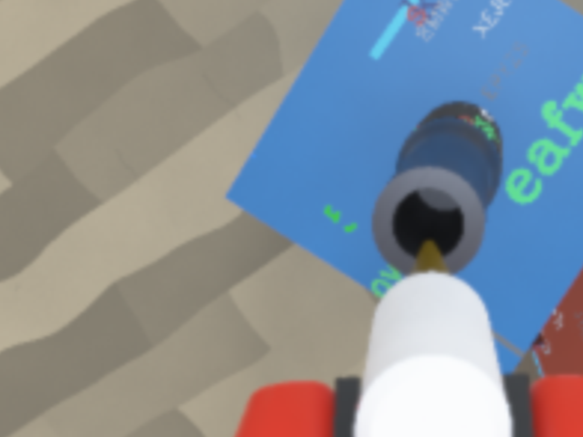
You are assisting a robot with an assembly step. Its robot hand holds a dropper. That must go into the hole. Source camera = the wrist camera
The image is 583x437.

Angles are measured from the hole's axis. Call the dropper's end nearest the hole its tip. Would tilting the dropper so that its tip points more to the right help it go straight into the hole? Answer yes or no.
yes

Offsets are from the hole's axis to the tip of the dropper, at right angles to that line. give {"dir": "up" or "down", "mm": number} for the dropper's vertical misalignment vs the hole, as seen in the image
{"dir": "down", "mm": 2}

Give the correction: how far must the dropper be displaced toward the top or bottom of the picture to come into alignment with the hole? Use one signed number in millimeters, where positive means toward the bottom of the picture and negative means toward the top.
-2 mm

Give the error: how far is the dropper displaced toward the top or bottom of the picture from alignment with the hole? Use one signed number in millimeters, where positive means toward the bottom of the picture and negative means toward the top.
+2 mm
